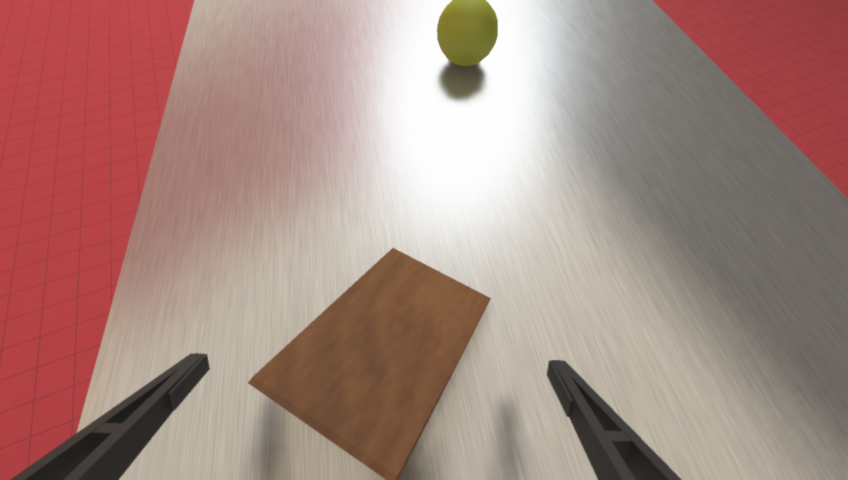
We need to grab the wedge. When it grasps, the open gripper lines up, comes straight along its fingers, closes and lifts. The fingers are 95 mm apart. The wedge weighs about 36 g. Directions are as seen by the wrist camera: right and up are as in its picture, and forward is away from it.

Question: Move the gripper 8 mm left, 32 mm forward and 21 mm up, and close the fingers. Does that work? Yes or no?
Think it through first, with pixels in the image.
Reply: Open fingertips: [238, 275] and [497, 281]
Their height above the table: 15 mm
Way in: clear.
The fingers overlap it by 5 mm from their tips.
They meet a corner or a slope.
That's too steep for friction to hold.
Answer: No
